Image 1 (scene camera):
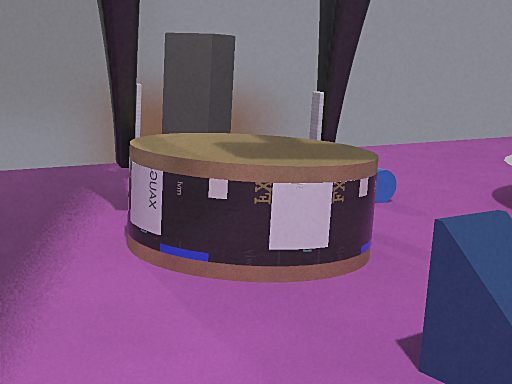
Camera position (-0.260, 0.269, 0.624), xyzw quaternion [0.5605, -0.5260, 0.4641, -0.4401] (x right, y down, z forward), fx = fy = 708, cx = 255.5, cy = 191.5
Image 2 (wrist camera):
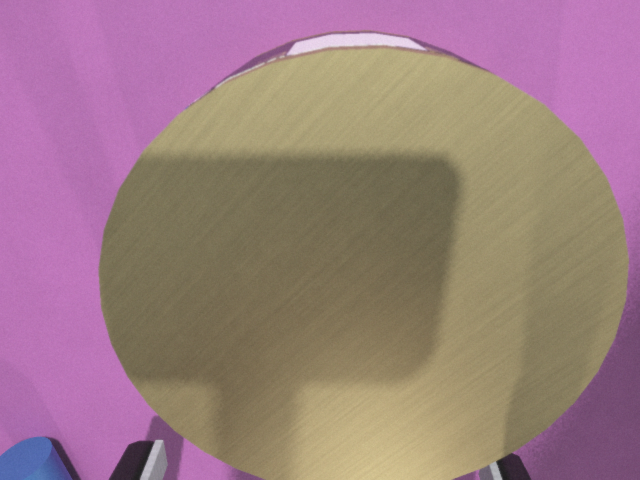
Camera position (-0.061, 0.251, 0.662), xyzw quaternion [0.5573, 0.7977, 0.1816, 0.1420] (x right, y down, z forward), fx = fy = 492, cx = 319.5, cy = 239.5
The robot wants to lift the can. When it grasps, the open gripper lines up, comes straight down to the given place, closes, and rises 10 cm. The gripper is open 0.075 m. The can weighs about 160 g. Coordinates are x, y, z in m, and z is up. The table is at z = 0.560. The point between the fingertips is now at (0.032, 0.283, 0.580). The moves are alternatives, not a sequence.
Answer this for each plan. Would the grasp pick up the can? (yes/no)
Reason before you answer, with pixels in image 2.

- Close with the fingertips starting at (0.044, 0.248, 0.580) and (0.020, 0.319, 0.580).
Open fingertips: (166, 451) and (480, 460)
Their height above the table: 0.020 m
Way in: clear.
Between the pads: nothing. They close 0.003 m to the side of it.
Answer: no

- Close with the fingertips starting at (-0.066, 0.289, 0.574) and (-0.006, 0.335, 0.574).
Open fingertips: (559, 50) and (592, 383)
Their height above the table: 0.014 m
Way in: clear.
The fingers overlap it by 0.021 m from their tips.
They only catch its edge, so the first finger pushes it aside.
Answer: no
